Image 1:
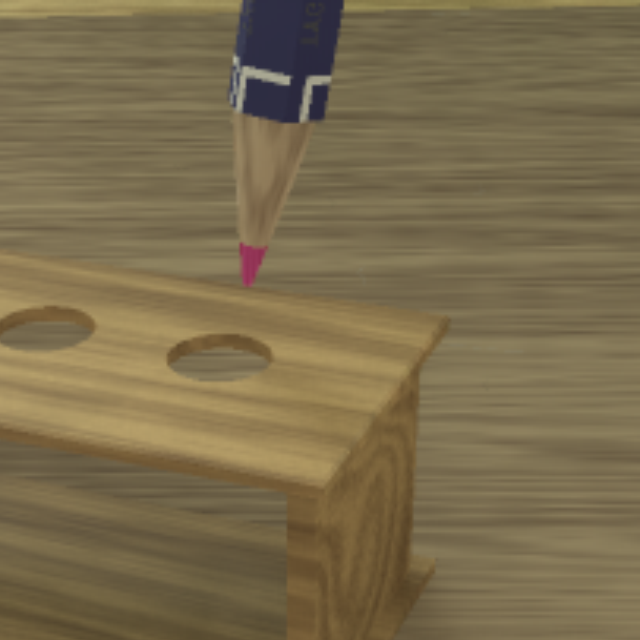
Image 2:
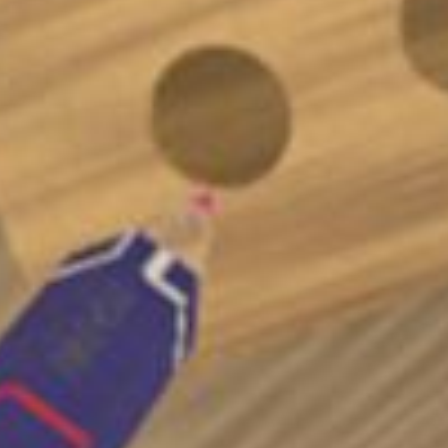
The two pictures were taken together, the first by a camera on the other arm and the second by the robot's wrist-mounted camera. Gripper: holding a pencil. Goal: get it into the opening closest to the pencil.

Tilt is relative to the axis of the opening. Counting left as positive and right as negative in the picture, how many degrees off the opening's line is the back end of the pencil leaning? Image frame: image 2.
3°

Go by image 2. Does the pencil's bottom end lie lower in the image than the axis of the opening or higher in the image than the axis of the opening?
Lower

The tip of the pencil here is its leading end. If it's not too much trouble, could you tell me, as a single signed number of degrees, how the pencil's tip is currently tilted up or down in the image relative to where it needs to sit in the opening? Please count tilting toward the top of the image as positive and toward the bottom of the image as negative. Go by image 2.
+11°

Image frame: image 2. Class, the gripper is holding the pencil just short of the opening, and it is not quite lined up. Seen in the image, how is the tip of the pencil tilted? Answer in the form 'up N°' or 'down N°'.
up 11°
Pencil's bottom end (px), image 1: (247, 284)
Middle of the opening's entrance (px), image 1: (219, 357)
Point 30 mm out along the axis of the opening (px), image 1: (214, 73)
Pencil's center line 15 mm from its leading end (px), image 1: (270, 141)
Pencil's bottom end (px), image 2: (207, 198)
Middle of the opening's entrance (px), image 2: (219, 117)
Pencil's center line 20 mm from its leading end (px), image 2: (125, 309)
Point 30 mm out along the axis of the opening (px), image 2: (109, 194)
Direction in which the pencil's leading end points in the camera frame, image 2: [0.15, -0.39, 0.91]
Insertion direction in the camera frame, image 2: [0.10, -0.22, 0.97]
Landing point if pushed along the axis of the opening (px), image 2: (227, 181)
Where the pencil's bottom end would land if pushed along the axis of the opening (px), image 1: (247, 340)

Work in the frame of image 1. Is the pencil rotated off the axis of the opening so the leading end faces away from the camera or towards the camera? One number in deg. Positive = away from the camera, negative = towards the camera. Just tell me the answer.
-6

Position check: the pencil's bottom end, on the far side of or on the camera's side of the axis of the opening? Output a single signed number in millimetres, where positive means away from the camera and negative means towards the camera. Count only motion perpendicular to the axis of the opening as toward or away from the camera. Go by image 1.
4
